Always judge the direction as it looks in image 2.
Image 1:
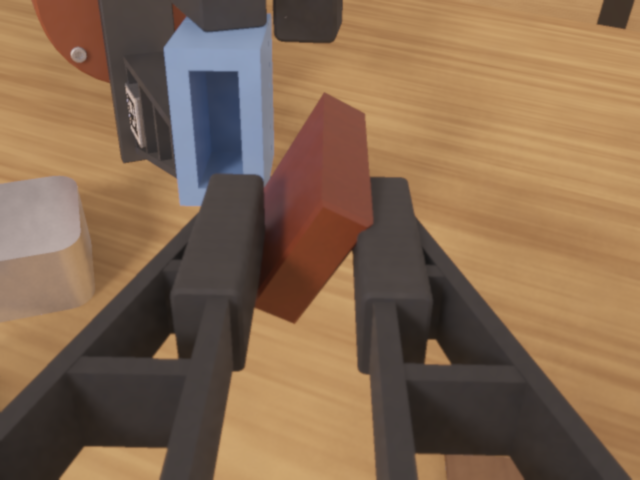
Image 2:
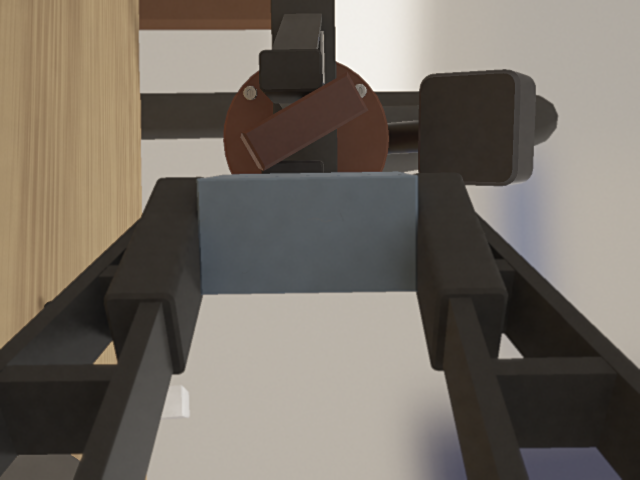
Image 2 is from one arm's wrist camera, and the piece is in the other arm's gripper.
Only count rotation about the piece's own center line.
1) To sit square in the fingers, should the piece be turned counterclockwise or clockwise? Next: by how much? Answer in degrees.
29° clockwise
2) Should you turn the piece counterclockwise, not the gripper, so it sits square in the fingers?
no
